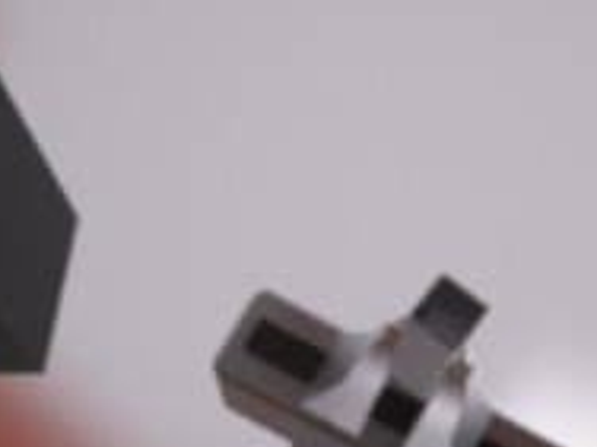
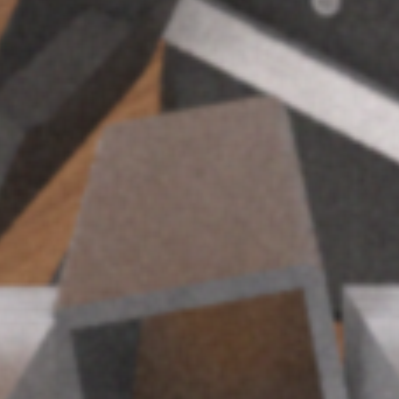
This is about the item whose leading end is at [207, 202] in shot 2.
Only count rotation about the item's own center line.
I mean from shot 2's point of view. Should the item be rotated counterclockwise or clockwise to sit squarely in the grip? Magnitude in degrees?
10° clockwise
